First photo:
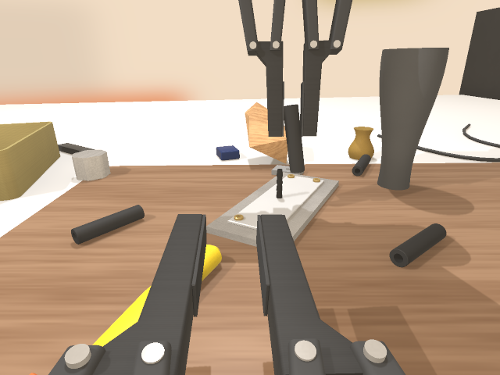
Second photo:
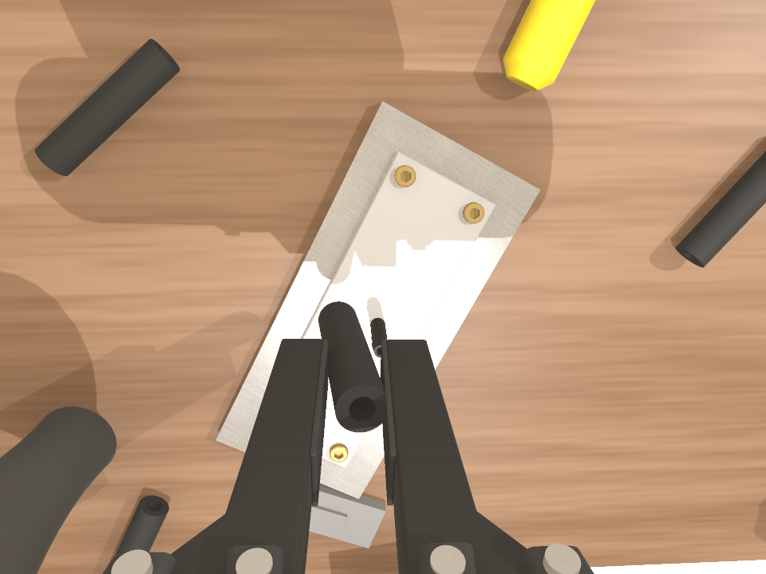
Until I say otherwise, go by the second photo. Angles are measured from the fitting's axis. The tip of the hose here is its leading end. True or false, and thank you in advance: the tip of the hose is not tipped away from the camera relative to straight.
True
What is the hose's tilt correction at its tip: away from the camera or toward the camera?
The tip needs 4° away from the camera.
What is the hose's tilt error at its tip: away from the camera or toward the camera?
The tip is off by 4° toward the camera.
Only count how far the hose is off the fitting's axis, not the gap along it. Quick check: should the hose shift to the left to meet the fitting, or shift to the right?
It should shift to the right.
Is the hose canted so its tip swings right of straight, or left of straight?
Left
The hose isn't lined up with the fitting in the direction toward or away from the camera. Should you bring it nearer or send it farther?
Farther
